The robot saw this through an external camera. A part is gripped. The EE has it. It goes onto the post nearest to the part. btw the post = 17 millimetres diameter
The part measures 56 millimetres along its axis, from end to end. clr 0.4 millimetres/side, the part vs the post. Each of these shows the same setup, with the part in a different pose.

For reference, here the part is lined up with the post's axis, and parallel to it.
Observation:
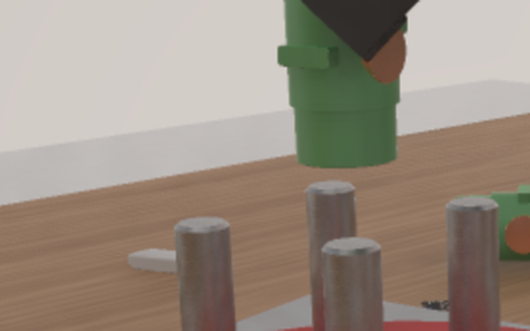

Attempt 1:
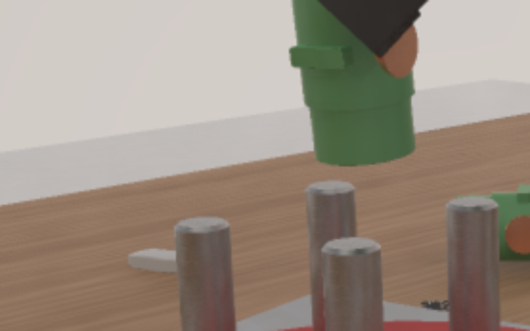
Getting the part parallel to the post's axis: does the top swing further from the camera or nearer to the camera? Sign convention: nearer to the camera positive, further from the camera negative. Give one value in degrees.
-4
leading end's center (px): [365, 152]
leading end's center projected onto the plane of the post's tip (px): [369, 242]

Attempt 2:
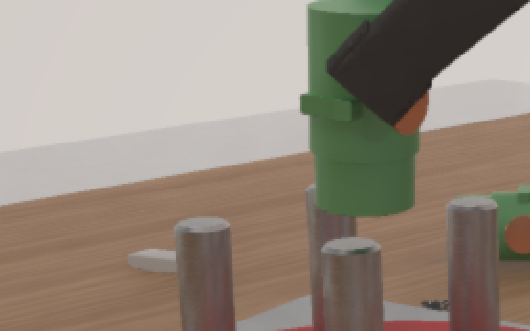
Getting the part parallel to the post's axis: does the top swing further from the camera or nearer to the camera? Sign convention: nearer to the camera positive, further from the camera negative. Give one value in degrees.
-4
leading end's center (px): [365, 203]
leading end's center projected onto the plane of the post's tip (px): [367, 243]

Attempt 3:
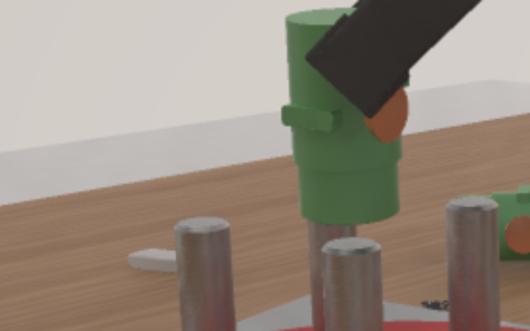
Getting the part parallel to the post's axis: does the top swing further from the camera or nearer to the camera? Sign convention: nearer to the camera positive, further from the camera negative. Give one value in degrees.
-4
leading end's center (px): [350, 211]
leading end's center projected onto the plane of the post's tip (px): [351, 240]

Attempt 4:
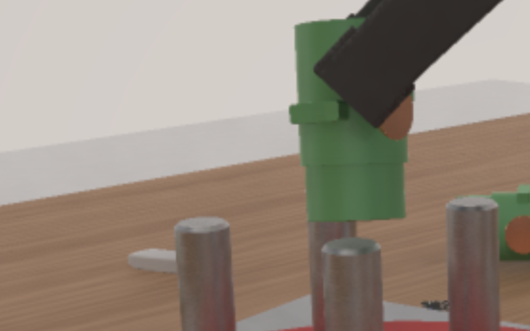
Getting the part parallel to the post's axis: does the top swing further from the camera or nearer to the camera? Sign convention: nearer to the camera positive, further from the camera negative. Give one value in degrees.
+12
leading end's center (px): [356, 220]
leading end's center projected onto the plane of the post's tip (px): [357, 239]
